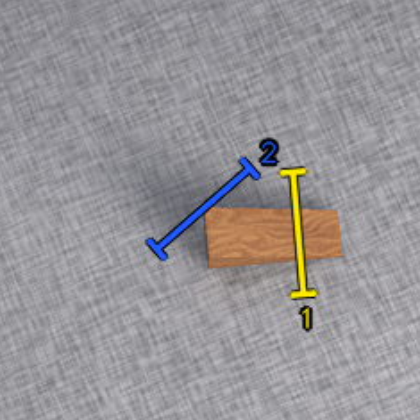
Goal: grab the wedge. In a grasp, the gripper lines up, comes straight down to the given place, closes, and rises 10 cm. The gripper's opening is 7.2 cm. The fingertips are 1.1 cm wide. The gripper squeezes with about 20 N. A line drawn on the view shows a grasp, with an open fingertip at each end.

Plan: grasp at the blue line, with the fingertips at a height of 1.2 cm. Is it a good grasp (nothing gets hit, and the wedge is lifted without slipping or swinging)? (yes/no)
no
